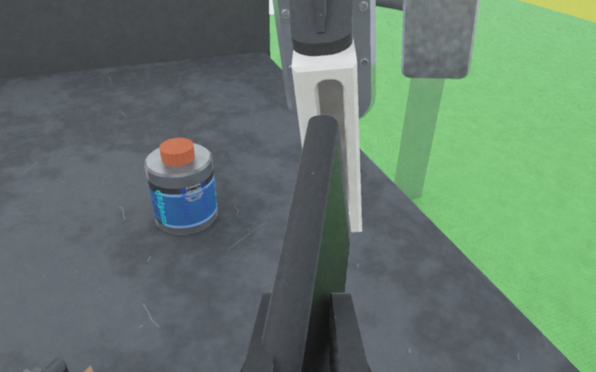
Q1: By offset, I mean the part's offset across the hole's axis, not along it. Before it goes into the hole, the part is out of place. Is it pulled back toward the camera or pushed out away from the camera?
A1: Pulled back

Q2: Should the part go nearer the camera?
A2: No

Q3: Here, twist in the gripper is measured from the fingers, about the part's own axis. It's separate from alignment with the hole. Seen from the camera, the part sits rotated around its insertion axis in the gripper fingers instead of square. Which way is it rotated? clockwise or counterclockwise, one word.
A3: counterclockwise

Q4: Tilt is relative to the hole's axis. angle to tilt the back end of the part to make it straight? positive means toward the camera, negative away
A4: +12°

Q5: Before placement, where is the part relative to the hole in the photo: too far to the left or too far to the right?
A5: It's too far to the left.

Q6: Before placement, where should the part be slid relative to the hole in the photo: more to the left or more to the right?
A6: It should be slid more to the right.

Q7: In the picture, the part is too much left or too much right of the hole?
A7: Too much left

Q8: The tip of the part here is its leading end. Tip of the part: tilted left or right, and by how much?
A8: Right by 8°

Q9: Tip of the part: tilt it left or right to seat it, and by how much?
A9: Left by 8°

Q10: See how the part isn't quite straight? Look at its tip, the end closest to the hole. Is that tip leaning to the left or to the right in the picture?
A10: Right
